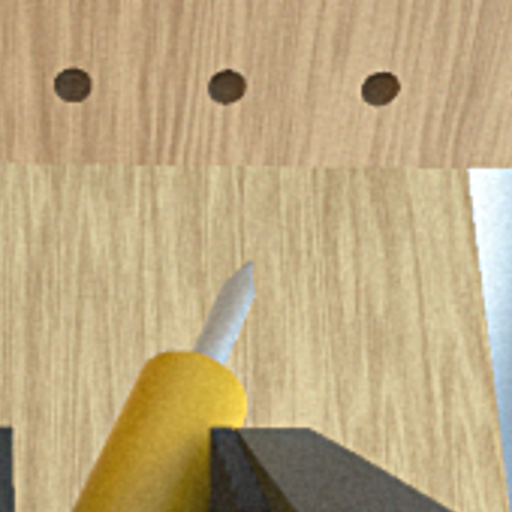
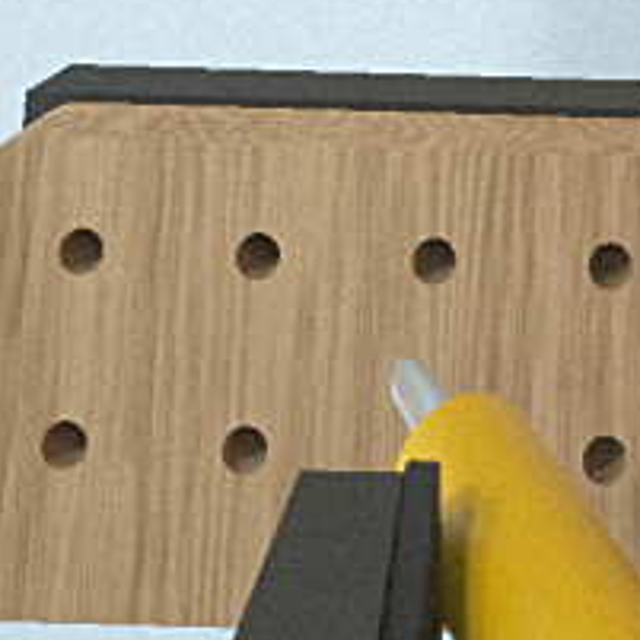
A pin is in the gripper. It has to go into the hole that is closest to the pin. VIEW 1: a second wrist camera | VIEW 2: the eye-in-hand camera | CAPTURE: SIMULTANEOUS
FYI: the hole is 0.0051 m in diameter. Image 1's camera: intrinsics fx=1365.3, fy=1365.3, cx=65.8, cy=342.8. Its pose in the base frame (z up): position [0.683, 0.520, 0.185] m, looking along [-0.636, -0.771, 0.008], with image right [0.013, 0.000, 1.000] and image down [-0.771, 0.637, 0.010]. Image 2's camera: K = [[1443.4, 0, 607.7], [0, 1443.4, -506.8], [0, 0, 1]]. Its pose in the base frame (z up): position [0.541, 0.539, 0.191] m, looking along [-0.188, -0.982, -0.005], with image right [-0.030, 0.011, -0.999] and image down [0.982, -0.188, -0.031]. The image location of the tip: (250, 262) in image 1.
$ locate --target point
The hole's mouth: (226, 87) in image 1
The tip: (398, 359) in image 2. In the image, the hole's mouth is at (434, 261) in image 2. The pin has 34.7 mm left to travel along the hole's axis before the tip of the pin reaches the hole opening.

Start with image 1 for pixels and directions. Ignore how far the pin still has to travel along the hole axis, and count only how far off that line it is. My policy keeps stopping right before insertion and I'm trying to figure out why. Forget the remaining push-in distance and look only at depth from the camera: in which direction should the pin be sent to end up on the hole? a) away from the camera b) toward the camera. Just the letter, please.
b
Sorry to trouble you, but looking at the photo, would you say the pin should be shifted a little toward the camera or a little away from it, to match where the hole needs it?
toward
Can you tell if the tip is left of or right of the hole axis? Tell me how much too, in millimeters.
Left, 1.1 mm
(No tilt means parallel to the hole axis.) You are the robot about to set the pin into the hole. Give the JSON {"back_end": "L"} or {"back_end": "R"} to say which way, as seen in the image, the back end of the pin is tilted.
{"back_end": "L"}
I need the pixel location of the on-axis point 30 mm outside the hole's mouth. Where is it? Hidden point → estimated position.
(251, 215)
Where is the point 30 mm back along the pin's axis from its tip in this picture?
(172, 439)
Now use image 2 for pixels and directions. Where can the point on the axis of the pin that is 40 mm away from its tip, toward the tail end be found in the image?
(535, 592)
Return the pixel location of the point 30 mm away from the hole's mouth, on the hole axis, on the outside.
(399, 374)
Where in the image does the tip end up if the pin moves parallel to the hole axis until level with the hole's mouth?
(438, 231)
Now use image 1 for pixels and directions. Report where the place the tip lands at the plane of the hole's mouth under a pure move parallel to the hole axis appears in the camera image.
(222, 108)
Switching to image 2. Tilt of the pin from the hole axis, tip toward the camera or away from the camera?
Away
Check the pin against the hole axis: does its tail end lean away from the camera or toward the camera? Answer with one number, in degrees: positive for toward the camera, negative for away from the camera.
7
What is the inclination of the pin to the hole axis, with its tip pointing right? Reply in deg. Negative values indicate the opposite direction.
-19
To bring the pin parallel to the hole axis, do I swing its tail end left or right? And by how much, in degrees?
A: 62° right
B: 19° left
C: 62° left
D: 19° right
B
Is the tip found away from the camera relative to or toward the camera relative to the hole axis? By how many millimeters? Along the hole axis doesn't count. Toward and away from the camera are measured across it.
Toward, 3.1 mm
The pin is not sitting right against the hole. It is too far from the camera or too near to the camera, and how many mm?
Too near to the camera, by 3.1 mm.
